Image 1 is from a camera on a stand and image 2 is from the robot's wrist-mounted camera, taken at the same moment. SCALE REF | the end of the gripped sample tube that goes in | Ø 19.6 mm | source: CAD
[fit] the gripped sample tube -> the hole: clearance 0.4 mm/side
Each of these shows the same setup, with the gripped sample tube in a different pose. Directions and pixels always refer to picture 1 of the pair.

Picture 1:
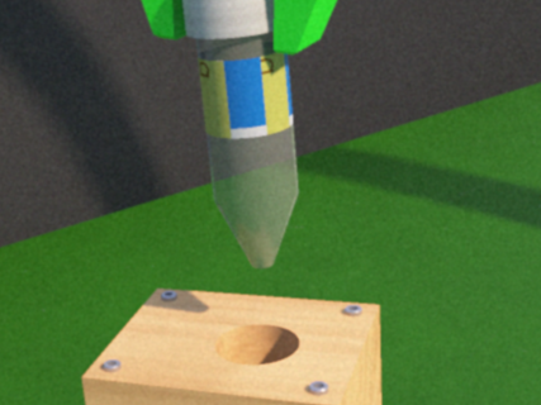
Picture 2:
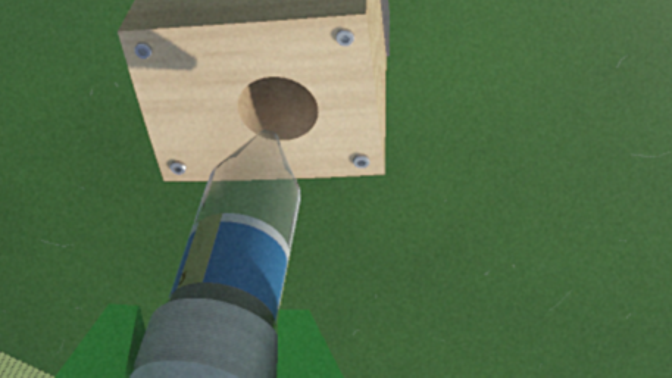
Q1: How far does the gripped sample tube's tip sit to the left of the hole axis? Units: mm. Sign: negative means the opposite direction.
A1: -2.6
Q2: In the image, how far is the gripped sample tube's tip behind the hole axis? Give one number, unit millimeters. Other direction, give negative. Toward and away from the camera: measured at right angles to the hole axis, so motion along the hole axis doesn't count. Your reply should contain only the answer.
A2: 5.4
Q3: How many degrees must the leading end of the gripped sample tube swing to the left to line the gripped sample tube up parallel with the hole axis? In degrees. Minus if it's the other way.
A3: 2
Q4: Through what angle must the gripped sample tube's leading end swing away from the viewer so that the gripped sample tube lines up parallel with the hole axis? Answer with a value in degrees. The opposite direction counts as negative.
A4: 1
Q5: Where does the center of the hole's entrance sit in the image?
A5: (257, 343)
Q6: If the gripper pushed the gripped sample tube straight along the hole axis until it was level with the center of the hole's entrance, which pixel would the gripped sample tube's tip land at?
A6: (267, 332)
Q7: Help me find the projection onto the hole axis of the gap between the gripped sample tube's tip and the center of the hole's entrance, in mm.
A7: 18.3

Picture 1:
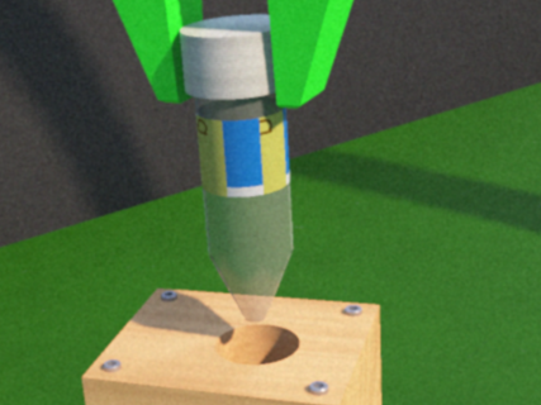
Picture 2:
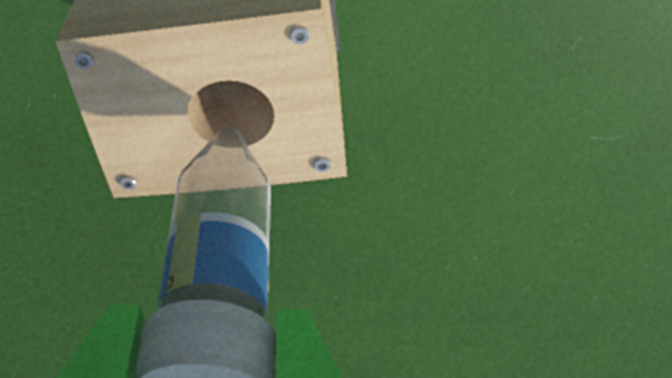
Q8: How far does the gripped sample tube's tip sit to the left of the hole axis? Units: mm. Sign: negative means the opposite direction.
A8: 0.0
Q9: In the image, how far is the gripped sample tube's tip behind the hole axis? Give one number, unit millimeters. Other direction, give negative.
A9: 0.0
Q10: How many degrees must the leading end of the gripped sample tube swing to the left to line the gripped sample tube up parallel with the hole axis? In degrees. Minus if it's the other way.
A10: 0
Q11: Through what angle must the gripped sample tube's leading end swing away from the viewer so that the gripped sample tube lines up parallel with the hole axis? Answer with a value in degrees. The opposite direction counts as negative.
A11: 0
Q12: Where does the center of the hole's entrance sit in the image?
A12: (257, 343)
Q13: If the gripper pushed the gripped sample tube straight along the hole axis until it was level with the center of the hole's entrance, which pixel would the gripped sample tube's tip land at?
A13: (257, 343)
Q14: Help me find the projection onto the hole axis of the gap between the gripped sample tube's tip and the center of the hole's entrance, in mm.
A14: 7.1

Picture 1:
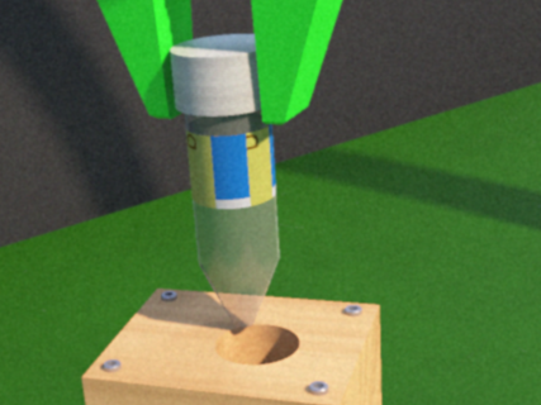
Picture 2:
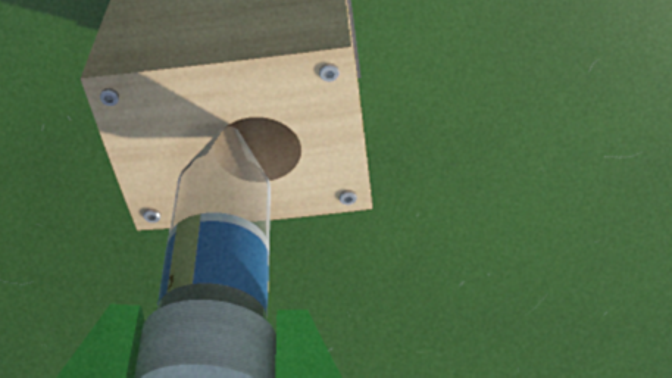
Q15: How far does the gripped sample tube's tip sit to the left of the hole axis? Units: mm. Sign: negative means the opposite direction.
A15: 2.9
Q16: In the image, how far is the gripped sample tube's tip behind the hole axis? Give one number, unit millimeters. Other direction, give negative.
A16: 8.3
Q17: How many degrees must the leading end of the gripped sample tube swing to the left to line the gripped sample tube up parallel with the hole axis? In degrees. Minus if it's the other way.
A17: 0
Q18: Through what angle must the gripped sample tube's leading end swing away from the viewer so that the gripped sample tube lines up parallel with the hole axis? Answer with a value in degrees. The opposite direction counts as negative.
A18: 0
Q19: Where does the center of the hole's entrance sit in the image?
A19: (257, 343)
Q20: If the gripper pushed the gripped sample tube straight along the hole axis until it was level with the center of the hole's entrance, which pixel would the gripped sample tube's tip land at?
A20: (243, 328)
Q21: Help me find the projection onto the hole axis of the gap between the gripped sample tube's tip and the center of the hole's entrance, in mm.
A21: 1.5
